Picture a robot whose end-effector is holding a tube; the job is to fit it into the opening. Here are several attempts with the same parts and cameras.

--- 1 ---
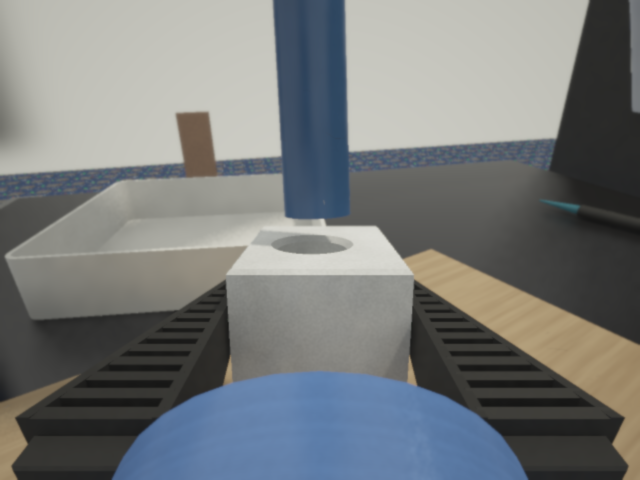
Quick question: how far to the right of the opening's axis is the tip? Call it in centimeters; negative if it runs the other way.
0.2
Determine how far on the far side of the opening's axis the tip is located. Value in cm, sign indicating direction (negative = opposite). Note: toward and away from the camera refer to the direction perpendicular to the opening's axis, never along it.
0.3

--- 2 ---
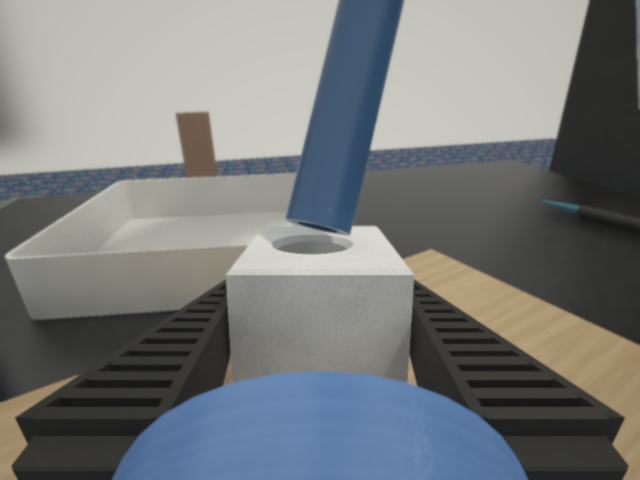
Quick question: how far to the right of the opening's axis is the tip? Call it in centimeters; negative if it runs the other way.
0.2
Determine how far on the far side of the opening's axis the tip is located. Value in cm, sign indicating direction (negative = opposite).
-0.1

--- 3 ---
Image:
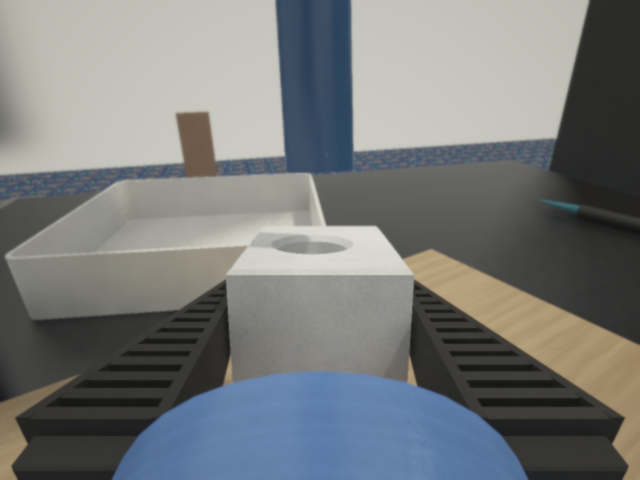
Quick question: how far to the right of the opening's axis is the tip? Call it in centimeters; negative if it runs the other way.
0.2
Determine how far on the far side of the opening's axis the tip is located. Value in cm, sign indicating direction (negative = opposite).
0.1

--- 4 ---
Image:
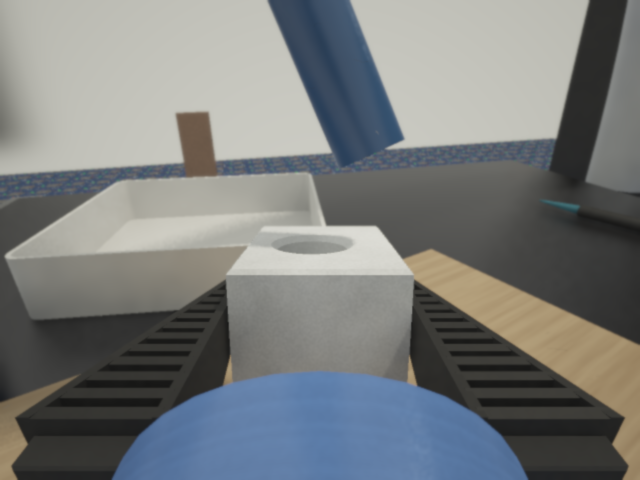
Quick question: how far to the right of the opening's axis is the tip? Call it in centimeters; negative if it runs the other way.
1.8
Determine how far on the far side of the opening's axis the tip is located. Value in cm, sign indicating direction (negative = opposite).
-0.1

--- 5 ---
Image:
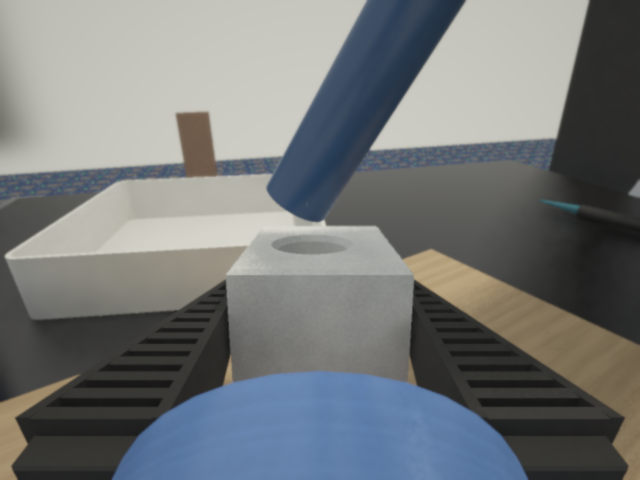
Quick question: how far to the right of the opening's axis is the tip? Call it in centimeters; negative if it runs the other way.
-0.5
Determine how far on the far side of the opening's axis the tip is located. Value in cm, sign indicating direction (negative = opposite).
0.2

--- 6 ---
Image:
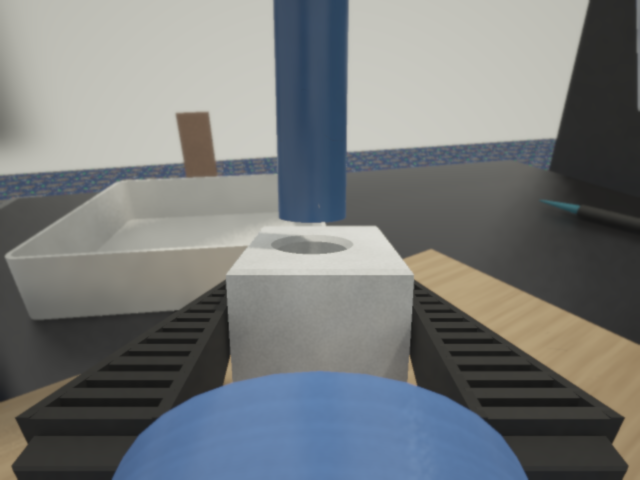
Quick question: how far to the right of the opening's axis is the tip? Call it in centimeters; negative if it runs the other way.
0.0
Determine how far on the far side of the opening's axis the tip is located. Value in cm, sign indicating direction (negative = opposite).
0.0
